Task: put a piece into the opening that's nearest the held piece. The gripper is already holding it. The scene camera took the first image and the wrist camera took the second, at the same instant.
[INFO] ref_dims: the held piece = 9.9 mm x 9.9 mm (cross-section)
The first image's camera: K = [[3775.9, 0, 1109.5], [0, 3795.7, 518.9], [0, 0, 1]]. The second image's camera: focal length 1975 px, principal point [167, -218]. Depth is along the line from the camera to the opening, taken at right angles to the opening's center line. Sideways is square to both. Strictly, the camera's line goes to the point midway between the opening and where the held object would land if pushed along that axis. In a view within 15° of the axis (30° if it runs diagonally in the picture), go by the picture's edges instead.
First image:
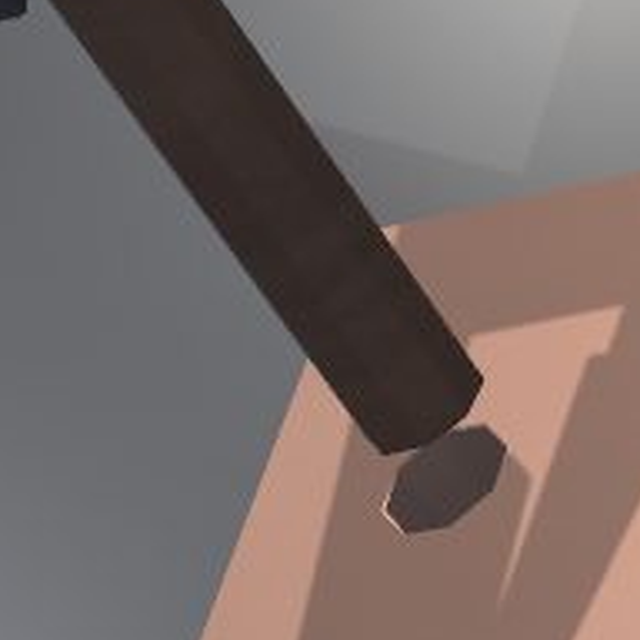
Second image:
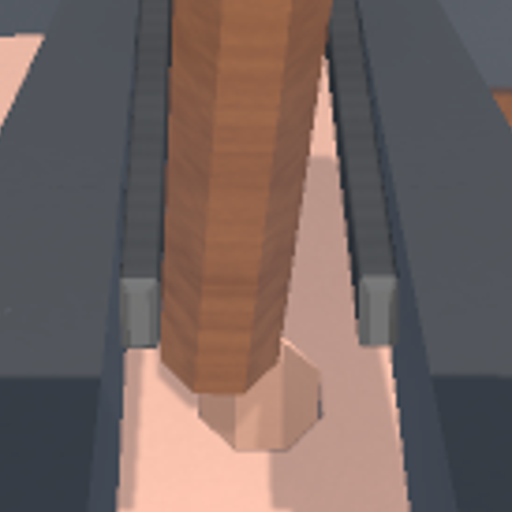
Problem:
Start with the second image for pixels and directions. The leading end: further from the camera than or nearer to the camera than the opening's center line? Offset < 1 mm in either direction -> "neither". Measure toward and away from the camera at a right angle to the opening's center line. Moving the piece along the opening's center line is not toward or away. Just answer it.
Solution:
neither

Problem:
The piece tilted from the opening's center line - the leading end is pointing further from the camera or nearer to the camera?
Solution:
Further

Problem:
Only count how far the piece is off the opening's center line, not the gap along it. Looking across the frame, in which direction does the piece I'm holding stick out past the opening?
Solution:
To the left.

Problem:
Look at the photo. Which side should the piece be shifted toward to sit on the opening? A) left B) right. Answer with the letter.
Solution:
B

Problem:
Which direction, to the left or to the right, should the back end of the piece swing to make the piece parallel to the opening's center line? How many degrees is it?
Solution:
Left, 2.8 deg
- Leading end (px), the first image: [428, 412]
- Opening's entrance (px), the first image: [444, 478]
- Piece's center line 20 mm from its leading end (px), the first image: [290, 217]
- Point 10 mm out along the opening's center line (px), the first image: [377, 398]
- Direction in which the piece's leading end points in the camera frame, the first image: [0.42, 0.72, 0.55]
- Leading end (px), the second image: [218, 339]
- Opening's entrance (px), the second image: [260, 393]
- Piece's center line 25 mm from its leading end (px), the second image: [231, 198]
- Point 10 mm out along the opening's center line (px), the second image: [260, 328]
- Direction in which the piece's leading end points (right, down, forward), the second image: [-0.02, 0.64, 0.77]
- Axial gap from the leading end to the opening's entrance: 7.8 mm
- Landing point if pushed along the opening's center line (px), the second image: [219, 389]
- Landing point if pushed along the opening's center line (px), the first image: [479, 474]

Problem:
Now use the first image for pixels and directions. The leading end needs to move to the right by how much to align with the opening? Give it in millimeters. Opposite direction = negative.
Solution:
-2.3
